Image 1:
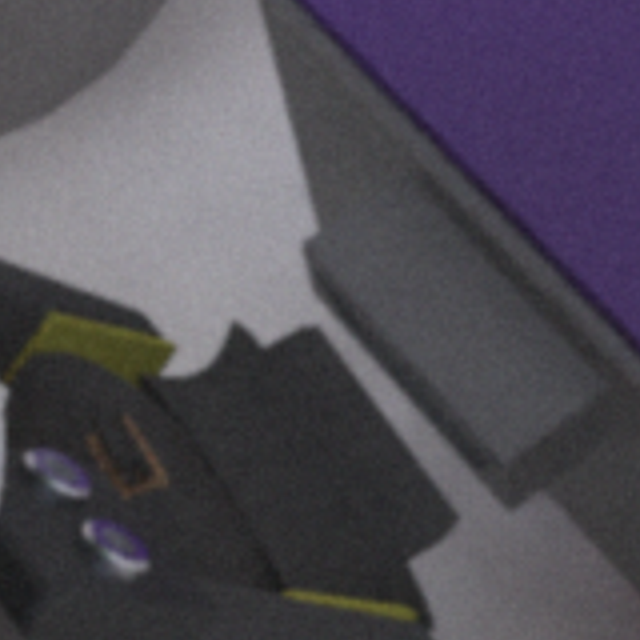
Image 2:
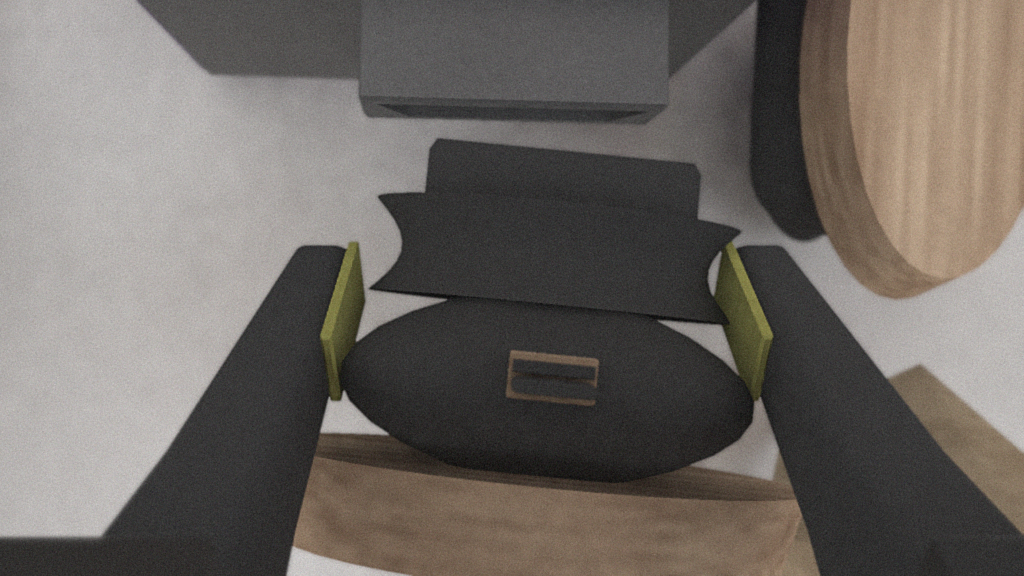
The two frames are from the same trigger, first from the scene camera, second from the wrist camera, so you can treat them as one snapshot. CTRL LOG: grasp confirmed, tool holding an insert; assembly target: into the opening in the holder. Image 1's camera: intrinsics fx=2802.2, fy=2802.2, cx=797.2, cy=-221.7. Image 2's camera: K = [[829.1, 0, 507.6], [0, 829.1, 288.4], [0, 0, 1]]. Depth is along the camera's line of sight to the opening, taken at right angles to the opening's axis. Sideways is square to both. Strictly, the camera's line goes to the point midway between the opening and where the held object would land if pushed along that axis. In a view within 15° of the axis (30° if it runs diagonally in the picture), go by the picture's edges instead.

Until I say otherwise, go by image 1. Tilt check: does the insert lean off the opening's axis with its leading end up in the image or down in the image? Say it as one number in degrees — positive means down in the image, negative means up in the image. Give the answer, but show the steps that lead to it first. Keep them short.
Leading end at (391, 434)
20 mm back along its center line: (193, 548)
If it were straight, that would be at (205, 568)
The difference has a component of 22.9 px up in the image
At about 11.39 px/mm, that's 22.9 / 11.39 = 2.0 mm
Its rear end leans asin(2.0 / 20) = 6° that way, so its leading end points down in the image
=> +6
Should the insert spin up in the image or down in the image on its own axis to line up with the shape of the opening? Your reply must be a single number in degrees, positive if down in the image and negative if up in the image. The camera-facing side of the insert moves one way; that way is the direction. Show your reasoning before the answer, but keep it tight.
Across its leading end, its midline runs from (326, 345) to (460, 528)
Matched to the opening, that would run from (324, 337) to (462, 536)
So it's rolled about 6° up in the image
=> +6
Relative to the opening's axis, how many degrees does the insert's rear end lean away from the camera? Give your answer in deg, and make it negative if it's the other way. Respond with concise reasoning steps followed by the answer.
If it were straight, the insert would be seen about 78° from end-on
It's seen about 79° from end-on
Its rear end leans 79 - 78 = 1° away from the camera, so its leading end points toward the camera
=> +1
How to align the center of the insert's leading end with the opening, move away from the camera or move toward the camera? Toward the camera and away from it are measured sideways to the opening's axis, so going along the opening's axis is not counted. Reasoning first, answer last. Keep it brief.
Image 1: leading end at (391, 434), opening at (401, 376)
Image 2: leading end at (564, 155), opening at (512, 113)
Let g be the gap along the axis, d the offset away from image 1's camera, and s the offset downward in image 1
s ≈ 3.7 mm
In image 1 it looks 3.7 mm out along the axis: 0.98 g + 0.22 d = 3.7
In image 2 it looks 5.6 mm across the axis (right is positive): -0.59 d + 0.81 s = 5.6
Solving: g = 4.8 mm, d = -4.4 mm
=> Away
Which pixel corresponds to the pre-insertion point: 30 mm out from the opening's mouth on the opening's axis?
(126, 572)
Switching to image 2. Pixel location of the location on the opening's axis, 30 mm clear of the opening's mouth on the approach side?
(511, 391)
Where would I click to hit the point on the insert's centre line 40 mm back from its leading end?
(528, 534)
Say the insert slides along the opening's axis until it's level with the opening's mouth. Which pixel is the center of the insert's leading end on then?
(564, 110)
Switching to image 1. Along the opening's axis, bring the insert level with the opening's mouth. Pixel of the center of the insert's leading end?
(433, 403)
